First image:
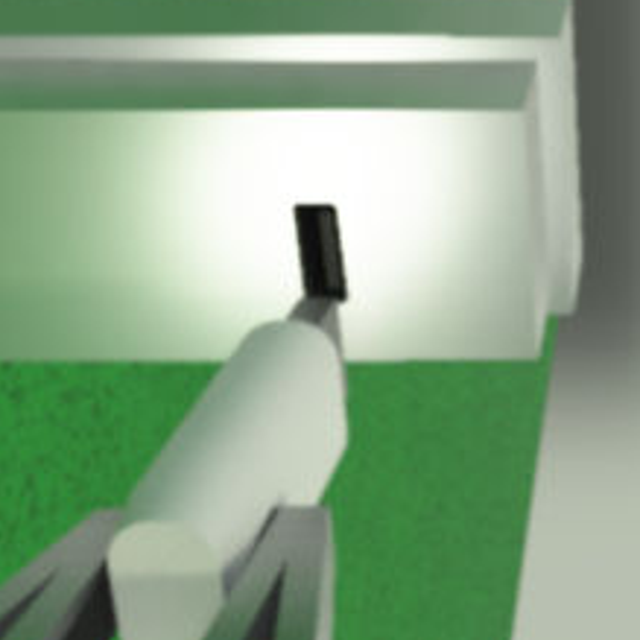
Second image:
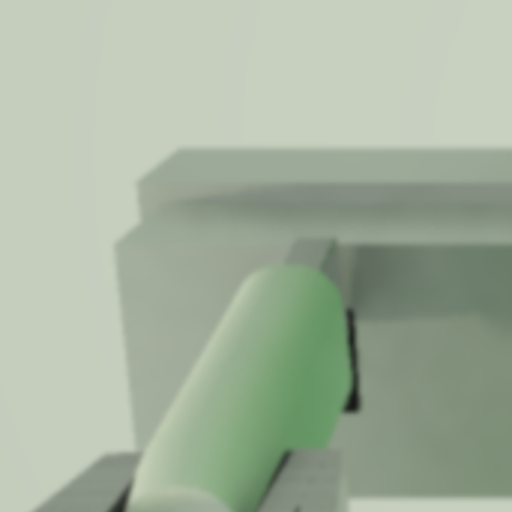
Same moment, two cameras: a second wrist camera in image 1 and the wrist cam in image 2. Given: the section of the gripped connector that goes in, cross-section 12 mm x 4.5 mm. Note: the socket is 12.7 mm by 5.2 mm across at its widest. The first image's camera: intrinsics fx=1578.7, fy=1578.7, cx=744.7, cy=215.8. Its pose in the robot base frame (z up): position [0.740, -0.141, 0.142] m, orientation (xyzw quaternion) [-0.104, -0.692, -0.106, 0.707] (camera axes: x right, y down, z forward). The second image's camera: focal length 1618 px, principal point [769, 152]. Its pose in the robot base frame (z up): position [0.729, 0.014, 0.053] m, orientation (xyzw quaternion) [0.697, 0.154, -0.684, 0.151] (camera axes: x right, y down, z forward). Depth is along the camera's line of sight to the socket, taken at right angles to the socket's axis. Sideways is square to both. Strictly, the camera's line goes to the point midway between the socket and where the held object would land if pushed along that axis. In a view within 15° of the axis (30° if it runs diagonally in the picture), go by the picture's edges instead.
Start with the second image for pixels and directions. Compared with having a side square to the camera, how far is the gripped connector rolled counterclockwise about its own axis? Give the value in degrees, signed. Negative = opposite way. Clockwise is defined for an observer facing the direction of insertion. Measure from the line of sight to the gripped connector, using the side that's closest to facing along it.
29

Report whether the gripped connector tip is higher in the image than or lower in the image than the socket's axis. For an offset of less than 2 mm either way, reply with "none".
higher

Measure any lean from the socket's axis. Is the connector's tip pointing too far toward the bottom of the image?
No

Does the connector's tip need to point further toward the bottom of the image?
Yes

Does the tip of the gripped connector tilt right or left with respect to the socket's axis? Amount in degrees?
left, 1°

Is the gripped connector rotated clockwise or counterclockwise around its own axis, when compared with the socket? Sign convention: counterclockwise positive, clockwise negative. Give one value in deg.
1
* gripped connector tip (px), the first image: [323, 346]
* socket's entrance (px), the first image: [320, 253]
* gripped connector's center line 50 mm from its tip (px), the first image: [170, 600]
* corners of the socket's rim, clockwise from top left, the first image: [290, 202], [338, 202], [350, 303], [303, 303]
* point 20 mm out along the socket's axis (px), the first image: [276, 347]
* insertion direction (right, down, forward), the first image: [-0.02, -0.45, 0.89]
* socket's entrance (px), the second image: [334, 361]
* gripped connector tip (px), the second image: [322, 286]
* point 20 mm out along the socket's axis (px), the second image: [286, 438]
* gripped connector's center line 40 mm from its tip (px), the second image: [222, 494]
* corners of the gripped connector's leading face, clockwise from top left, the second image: [295, 237], [337, 236], [349, 334], [308, 335]
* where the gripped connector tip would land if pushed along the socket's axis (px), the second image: [329, 276]
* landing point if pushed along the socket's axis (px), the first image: [329, 332]

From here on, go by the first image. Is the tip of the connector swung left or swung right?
It's swung right.
